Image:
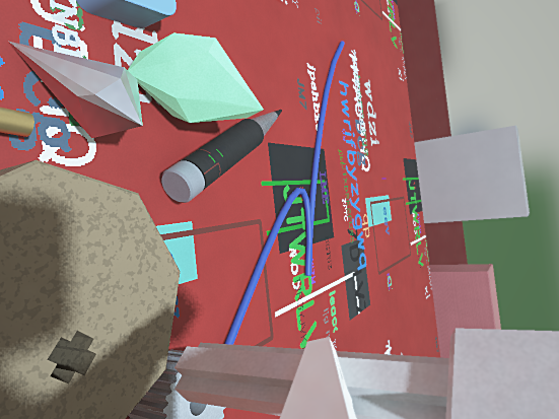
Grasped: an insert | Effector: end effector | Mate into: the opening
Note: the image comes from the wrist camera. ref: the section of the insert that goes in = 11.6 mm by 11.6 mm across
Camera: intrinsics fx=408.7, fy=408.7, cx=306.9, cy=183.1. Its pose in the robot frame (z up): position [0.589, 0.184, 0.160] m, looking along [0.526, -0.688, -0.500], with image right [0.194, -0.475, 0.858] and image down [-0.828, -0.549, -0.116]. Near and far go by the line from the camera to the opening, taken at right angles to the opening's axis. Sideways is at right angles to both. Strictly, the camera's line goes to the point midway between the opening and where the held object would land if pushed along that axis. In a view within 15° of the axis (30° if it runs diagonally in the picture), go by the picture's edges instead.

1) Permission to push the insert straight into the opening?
Not yet. Turn the insert 12 deg counterclockwise, as seen from its back end. Move the insert 1.2 mm down in the image and 6.1 mm closer to the camera. Then slide it straight in.
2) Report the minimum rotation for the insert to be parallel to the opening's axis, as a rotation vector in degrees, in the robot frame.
[0, -2, 0]
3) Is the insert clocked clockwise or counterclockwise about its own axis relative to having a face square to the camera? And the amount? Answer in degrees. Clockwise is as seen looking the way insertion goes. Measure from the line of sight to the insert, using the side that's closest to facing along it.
27 deg clockwise
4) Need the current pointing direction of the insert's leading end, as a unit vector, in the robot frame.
[-0.03, 0.01, -1.00]
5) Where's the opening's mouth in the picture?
(73, 356)
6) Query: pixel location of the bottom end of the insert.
(194, 371)
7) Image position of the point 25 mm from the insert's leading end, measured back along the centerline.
(282, 380)
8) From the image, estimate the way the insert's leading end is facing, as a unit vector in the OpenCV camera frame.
[-0.87, 0.14, 0.48]
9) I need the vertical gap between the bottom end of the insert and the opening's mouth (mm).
39.4
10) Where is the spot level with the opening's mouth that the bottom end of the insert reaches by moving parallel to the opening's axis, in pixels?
(94, 355)
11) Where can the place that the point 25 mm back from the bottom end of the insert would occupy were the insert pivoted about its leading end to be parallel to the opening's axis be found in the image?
(281, 384)
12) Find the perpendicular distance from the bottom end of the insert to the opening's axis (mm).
6.2
